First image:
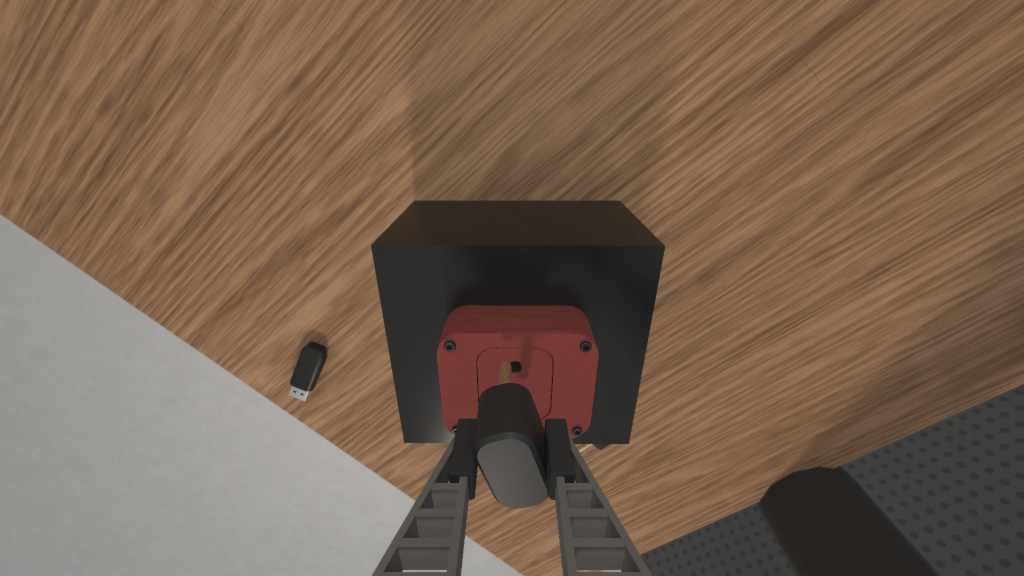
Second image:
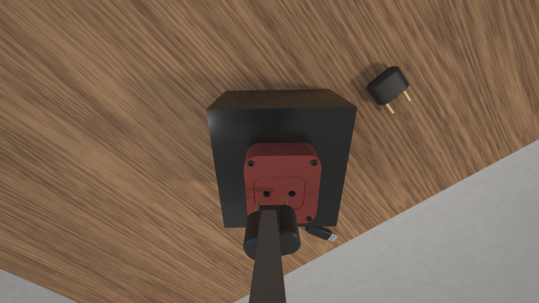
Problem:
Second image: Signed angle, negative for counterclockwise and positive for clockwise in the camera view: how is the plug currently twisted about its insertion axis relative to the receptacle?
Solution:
-17.5°
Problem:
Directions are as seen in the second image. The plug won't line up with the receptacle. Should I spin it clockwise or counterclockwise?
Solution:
Spin it 17.5° clockwise.
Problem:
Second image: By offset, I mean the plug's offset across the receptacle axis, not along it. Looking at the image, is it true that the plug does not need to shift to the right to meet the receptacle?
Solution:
No
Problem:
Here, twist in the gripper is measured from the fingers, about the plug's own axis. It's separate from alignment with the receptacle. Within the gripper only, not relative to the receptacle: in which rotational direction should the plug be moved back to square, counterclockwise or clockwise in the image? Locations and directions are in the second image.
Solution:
Clockwise
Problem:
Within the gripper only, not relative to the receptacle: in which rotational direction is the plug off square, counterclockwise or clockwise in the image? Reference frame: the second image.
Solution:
Counterclockwise
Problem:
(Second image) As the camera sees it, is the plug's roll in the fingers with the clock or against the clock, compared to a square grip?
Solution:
against the clock
